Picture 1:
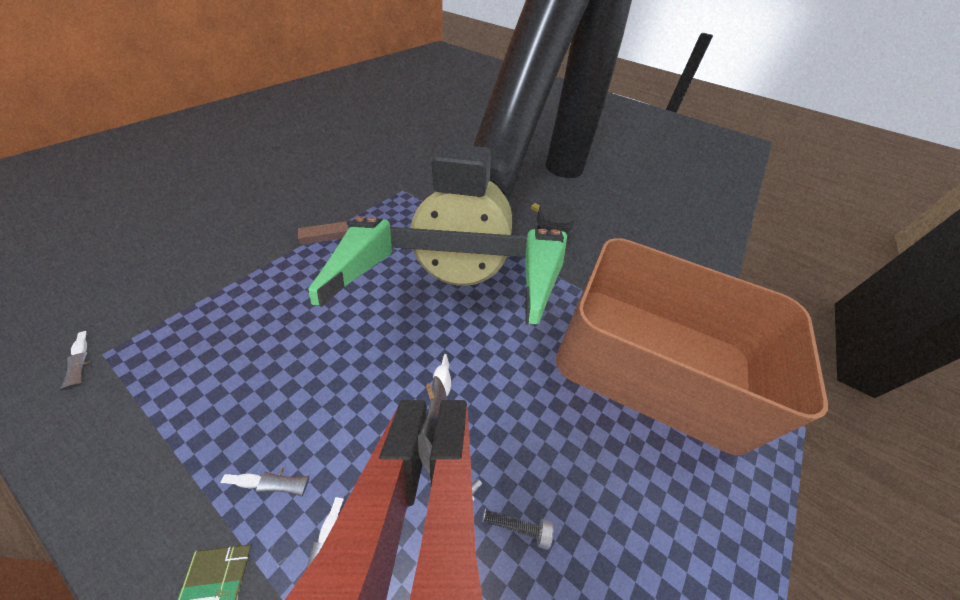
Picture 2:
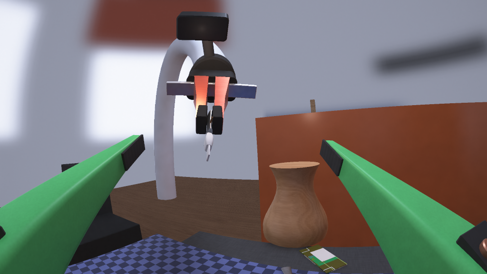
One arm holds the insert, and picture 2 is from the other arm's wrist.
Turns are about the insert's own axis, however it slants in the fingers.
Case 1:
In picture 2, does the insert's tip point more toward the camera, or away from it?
Toward
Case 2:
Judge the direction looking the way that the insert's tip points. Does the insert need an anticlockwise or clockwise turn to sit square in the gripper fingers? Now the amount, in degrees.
Clockwise, 12°
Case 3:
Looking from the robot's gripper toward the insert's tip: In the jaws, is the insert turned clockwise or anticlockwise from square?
Anticlockwise
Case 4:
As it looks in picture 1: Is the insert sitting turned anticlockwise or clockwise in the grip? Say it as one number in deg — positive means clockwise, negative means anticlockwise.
-12
